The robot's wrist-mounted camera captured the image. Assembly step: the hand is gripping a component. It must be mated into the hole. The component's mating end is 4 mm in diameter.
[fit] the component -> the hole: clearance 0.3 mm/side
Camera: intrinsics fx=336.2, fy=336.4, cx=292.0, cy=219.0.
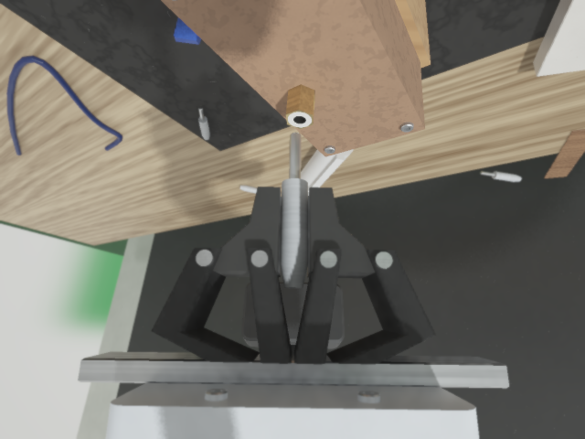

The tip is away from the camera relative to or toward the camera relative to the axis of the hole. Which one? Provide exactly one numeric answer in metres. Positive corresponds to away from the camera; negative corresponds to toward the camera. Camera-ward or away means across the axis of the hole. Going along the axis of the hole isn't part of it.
0.000

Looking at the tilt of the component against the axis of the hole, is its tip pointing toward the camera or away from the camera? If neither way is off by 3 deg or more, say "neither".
toward

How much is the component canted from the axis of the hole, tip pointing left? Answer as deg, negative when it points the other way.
4
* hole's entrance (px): [299, 119]
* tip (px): [295, 134]
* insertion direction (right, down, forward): [0.08, -0.93, 0.35]
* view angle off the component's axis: 61 deg
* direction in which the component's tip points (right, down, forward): [0.01, -0.97, 0.26]
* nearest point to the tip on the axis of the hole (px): [298, 134]
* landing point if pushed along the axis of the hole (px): [296, 120]
